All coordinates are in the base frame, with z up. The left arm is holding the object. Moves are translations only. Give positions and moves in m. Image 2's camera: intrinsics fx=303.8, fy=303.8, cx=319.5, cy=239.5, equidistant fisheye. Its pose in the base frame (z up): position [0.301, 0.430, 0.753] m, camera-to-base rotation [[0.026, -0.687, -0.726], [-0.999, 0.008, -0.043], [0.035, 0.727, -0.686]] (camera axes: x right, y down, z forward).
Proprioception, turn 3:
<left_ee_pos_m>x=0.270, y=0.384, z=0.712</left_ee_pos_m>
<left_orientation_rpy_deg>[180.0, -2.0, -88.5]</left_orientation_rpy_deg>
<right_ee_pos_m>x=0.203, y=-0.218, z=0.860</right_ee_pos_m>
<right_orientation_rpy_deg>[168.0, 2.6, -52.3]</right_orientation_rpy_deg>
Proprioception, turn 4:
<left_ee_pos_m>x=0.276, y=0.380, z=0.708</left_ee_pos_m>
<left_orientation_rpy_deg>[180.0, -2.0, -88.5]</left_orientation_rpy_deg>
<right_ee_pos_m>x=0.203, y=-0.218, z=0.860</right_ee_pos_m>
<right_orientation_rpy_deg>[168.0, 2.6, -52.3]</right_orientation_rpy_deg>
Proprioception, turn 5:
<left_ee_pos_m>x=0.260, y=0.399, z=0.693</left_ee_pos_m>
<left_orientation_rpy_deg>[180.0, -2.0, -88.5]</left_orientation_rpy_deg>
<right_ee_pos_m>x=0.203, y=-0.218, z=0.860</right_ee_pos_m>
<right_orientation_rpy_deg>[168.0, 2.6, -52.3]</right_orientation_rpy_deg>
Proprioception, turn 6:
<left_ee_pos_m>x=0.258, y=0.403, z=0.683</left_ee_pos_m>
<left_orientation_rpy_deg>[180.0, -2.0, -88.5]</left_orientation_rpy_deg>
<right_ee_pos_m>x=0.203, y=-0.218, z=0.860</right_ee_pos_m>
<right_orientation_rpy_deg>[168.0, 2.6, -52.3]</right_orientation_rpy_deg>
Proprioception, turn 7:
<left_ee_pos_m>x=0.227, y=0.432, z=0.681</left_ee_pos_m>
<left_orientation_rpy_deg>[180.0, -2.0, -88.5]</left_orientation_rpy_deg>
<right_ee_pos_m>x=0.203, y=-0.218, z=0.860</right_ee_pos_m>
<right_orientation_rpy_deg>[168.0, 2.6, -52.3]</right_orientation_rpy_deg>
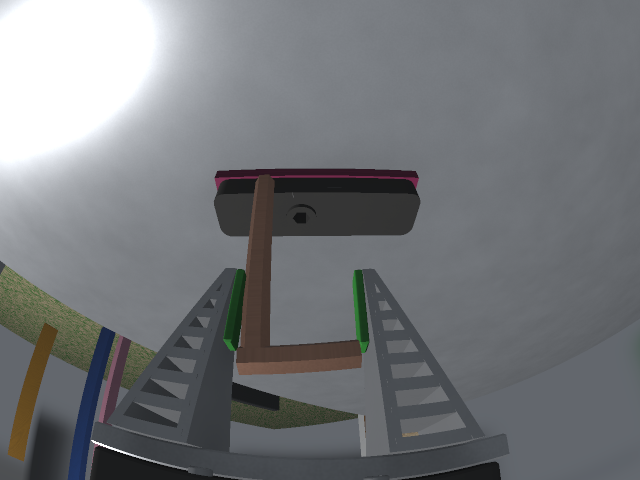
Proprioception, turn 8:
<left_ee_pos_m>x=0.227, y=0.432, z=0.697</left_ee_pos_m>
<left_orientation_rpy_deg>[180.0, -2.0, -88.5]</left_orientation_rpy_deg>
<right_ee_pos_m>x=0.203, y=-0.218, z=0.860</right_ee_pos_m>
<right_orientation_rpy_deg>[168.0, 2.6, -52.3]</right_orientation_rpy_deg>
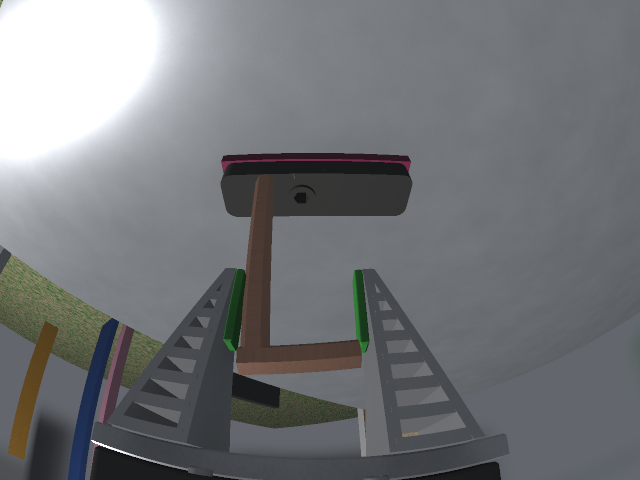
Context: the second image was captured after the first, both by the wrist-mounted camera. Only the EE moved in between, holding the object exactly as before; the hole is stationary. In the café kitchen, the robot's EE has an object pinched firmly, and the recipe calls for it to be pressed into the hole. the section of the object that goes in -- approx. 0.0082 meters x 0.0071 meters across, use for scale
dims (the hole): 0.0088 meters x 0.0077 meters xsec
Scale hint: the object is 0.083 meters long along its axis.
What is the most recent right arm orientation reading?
[168.0, 2.6, -52.3]
